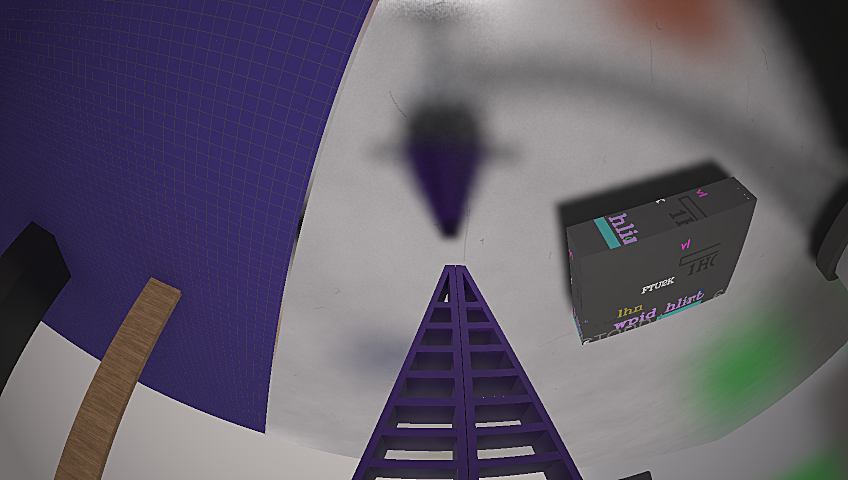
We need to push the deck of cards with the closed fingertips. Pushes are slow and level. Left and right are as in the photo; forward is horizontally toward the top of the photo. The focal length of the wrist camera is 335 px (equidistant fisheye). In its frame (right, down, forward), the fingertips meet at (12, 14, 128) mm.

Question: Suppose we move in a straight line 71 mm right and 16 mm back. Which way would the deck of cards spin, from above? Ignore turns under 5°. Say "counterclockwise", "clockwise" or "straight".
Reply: counterclockwise

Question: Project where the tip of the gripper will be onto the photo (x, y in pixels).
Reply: (602, 299)

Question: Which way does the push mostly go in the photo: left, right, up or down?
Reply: right

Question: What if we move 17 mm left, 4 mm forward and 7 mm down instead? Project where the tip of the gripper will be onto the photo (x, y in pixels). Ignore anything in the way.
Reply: (410, 255)

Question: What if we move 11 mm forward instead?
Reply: (456, 255)

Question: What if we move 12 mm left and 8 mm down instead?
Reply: (422, 261)
